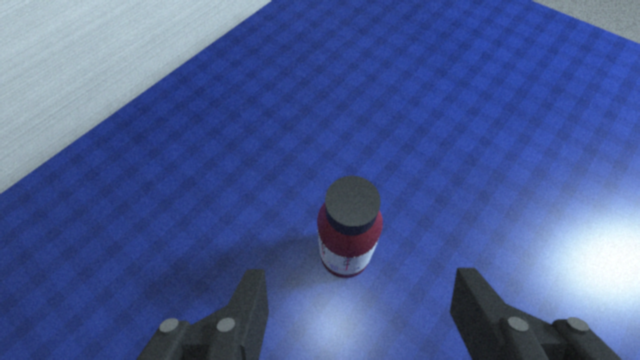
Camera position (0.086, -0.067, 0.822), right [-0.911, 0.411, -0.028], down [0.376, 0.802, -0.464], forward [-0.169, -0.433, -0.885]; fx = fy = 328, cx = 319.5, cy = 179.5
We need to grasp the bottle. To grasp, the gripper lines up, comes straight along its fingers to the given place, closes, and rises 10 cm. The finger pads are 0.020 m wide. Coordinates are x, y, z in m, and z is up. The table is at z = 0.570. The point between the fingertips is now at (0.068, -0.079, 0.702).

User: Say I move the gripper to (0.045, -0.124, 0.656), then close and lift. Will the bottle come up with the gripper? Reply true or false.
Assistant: true
